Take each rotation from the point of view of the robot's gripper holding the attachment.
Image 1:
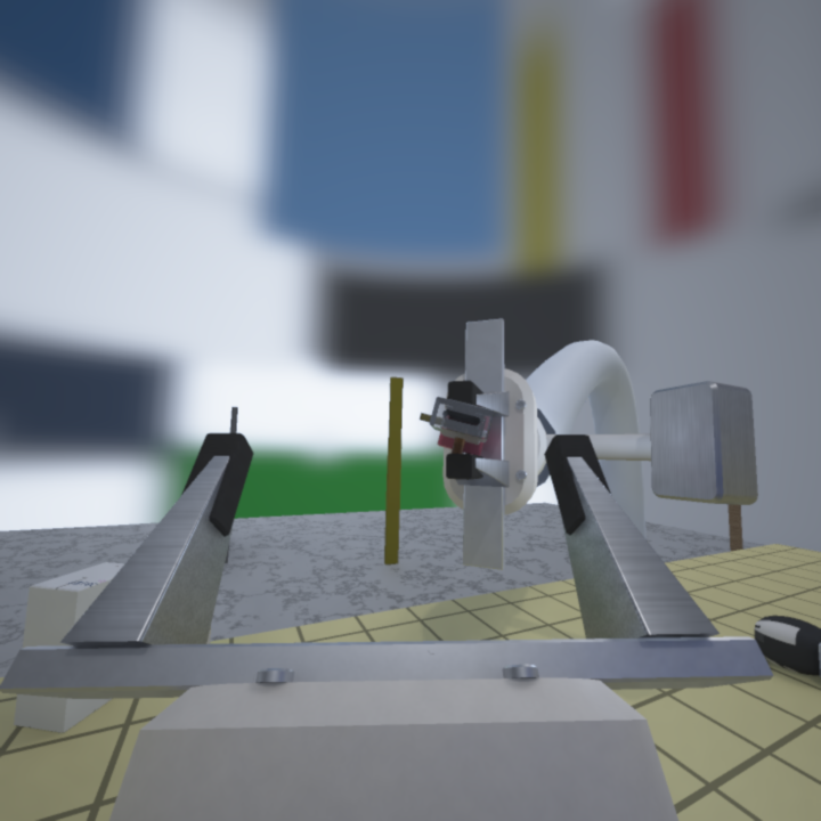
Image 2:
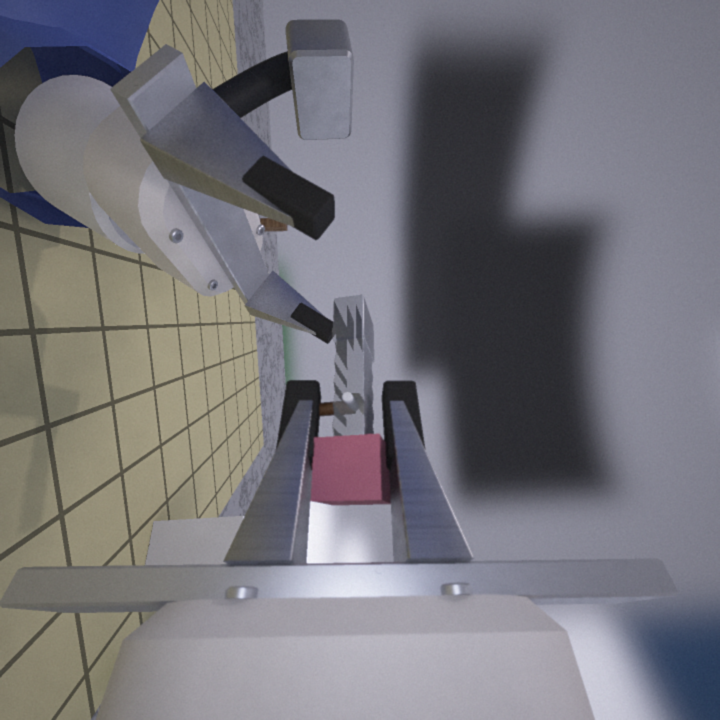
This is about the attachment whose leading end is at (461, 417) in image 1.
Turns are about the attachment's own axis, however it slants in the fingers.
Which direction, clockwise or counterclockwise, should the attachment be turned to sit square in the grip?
Clockwise
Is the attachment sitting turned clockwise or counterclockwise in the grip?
Counterclockwise
